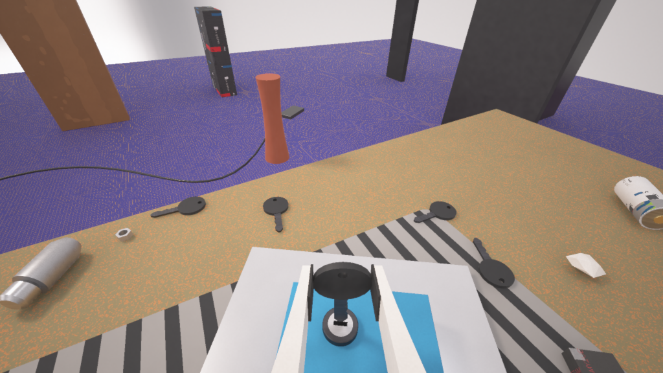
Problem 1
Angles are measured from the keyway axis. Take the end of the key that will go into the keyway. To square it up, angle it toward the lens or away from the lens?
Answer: Toward the lens
